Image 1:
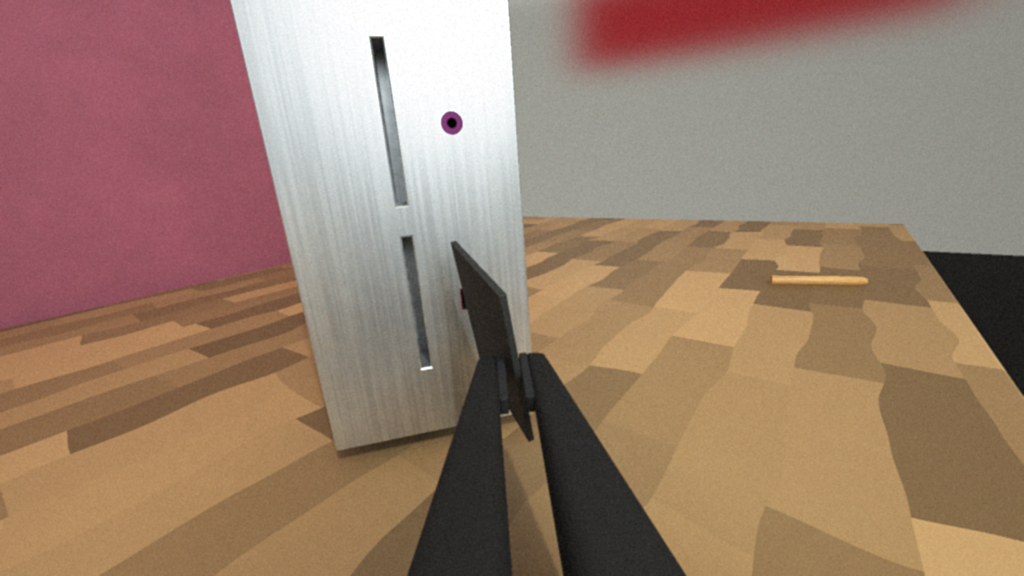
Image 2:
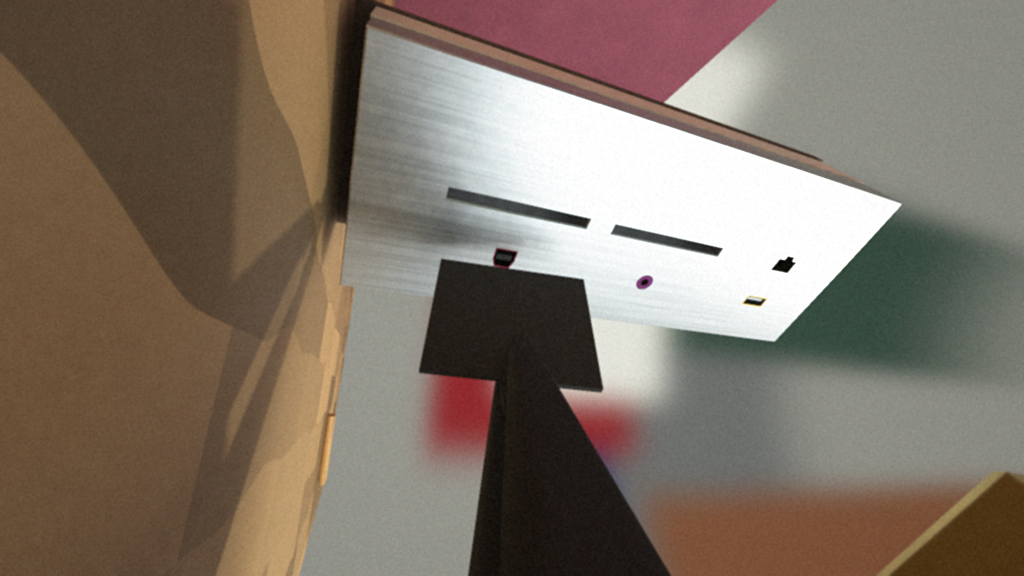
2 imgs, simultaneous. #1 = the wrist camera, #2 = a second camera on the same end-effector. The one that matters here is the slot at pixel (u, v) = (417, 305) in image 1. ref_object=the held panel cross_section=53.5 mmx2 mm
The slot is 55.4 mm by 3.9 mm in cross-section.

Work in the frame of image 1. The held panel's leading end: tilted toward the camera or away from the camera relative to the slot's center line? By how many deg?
Toward, 10°

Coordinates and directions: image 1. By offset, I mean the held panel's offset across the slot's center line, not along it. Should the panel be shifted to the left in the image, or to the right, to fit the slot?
It should be shifted to the left.

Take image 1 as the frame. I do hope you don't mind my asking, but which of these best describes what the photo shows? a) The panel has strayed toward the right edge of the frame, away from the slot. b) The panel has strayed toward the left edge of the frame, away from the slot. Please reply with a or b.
a

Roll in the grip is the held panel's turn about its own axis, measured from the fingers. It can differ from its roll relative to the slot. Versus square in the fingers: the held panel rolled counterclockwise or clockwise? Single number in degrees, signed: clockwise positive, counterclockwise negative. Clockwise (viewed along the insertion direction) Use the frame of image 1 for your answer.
-8

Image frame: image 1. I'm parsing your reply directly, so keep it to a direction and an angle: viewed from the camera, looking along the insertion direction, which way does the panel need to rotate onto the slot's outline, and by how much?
clockwise 8°

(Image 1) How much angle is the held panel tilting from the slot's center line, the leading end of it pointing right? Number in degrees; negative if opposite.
-8

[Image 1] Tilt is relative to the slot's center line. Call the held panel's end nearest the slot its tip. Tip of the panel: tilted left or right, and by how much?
Left by 8°
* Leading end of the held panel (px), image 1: (468, 305)
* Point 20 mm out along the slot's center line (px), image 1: (418, 323)
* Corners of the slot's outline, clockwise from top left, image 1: (401, 237), (411, 236), (431, 367), (421, 368)
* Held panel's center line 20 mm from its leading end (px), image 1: (486, 330)
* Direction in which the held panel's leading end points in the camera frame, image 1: [-0.39, -0.38, 0.84]
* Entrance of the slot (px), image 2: (522, 209)
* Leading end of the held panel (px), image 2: (513, 270)
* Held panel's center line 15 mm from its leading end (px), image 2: (513, 299)
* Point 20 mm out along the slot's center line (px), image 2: (534, 237)
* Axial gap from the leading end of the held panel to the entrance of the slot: 11.5 mm
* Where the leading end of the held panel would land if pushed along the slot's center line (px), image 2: (507, 253)
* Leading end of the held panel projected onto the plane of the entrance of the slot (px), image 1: (464, 296)
